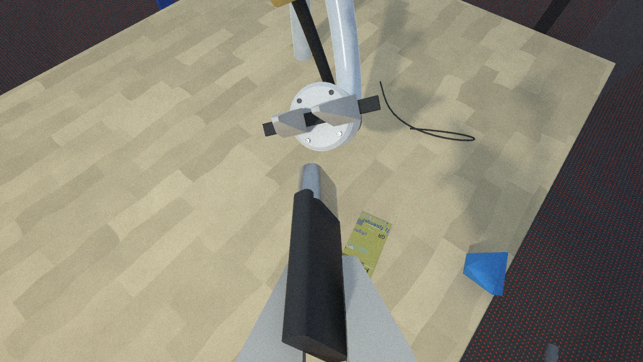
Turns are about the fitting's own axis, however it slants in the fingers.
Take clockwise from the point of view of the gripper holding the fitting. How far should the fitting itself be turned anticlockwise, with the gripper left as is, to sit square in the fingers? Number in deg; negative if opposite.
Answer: -30.6
